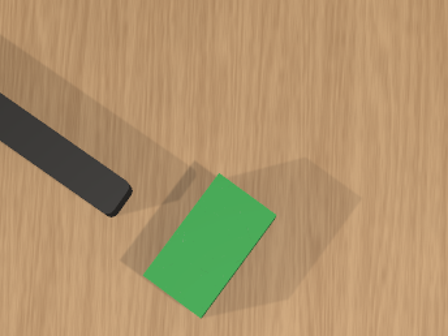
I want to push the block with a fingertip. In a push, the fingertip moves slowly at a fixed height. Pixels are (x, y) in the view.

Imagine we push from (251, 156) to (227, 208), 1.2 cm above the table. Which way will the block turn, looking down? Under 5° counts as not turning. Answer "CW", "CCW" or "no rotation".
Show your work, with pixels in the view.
In the view, it goes mostly down.
The center of mass is at (210, 246).
The push's line passes through the center of mass.
Pushing down, through the center of mass, slides it with almost no turn.
Answer: no rotation
